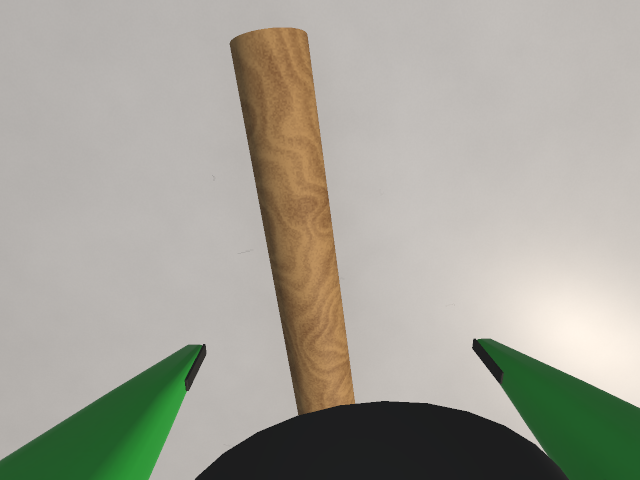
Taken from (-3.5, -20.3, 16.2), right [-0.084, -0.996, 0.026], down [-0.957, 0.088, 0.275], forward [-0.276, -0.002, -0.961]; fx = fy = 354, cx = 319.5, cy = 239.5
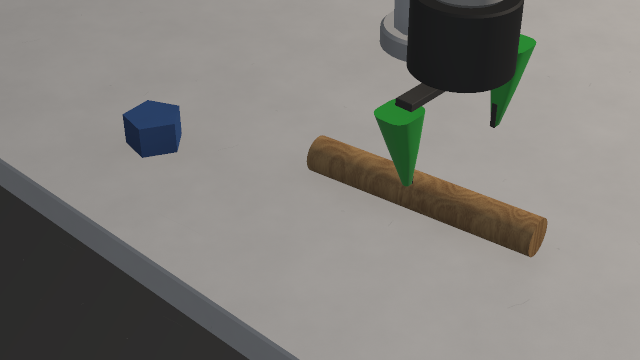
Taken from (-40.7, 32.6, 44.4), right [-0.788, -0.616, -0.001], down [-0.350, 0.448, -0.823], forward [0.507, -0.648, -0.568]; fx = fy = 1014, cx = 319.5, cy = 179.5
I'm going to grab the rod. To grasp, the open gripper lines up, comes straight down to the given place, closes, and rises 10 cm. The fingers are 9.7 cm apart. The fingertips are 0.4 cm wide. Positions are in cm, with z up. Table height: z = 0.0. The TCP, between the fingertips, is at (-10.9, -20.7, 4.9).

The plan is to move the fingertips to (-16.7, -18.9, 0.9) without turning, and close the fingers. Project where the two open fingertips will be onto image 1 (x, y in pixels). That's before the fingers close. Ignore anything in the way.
(212, 405) and (399, 401)

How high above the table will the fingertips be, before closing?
0.9 cm

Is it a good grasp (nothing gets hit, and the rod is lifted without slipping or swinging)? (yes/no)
yes
